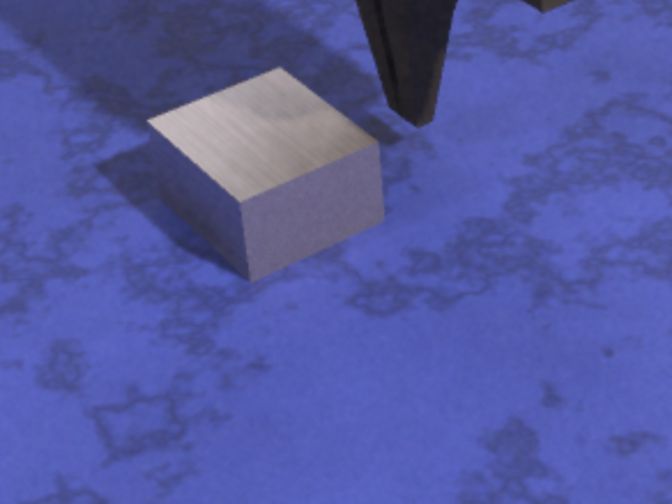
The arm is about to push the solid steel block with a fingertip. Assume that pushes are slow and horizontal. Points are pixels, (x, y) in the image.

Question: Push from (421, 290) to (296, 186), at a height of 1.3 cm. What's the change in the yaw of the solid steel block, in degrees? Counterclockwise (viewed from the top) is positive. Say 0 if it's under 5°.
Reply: 0

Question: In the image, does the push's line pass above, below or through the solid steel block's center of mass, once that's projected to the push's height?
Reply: Through it

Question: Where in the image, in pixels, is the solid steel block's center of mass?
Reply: (266, 170)

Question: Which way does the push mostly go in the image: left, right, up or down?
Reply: left
